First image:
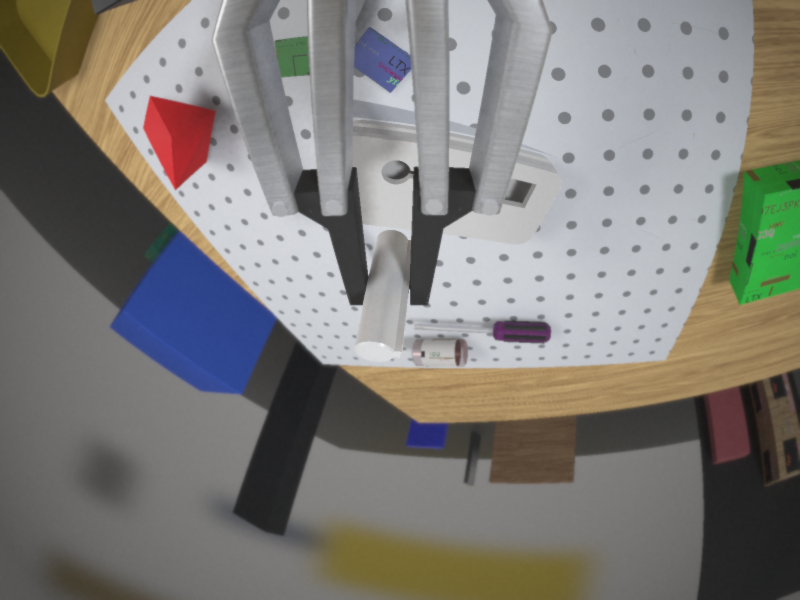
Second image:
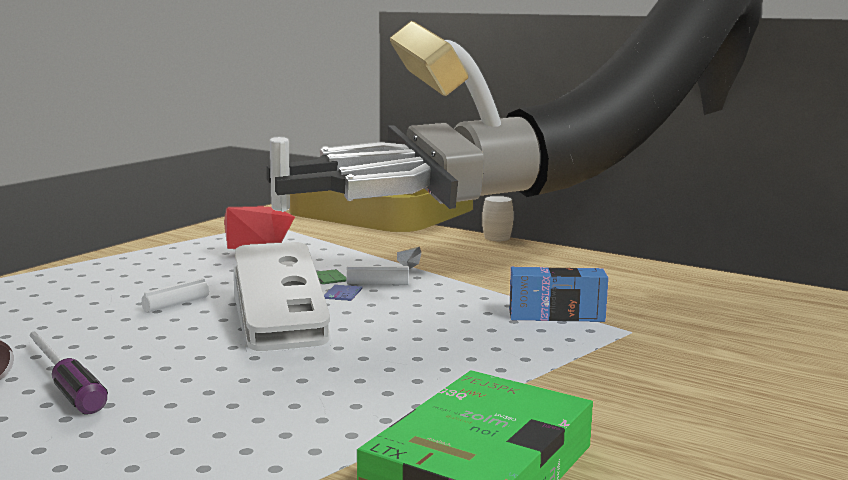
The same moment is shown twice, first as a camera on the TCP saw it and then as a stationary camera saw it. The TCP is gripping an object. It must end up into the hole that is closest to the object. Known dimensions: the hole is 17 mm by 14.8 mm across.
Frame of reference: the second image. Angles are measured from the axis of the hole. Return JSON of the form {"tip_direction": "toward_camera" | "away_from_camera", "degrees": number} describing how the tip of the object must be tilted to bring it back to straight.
{"tip_direction": "away_from_camera", "degrees": 6}
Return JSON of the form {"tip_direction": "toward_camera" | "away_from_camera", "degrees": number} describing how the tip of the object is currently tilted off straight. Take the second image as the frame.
{"tip_direction": "toward_camera", "degrees": 6}
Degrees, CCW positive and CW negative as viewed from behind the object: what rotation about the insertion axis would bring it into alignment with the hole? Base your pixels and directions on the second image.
-9°
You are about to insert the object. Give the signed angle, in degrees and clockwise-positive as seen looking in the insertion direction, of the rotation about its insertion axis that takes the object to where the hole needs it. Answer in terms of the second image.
+9°
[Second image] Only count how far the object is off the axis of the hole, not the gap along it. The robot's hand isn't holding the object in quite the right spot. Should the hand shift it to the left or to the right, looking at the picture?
It should shift it to the right.
